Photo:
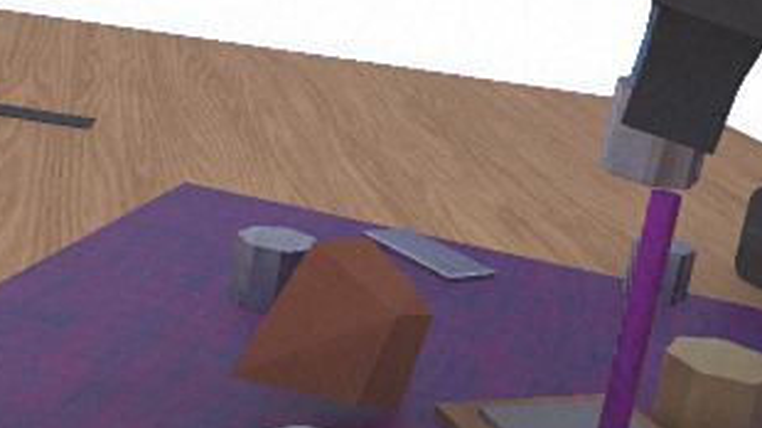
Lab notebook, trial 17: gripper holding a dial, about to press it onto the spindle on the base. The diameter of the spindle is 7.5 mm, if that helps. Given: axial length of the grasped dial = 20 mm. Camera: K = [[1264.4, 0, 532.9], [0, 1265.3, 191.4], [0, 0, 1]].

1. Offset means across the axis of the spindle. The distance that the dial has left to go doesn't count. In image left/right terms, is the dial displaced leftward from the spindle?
Yes

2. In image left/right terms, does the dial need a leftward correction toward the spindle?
No

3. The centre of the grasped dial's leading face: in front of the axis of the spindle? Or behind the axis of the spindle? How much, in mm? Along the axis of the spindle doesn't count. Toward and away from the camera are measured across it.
Can't tell exactly from this view: somewhere between 5.0 mm in front and 7.0 mm behind. I'd look again from closer, or from another side.

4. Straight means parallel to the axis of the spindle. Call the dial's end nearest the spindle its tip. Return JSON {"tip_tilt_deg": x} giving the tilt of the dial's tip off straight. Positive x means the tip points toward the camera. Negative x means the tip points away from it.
{"tip_tilt_deg": -3}

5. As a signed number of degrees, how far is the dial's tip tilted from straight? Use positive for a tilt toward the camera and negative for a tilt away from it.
-3°
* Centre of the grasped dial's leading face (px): [647, 172]
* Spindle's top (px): [666, 193]
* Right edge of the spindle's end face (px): [682, 196]
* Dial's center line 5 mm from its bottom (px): [652, 152]
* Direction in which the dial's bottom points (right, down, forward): [-0.20, 0.94, 0.28]
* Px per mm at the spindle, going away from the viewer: 0.9
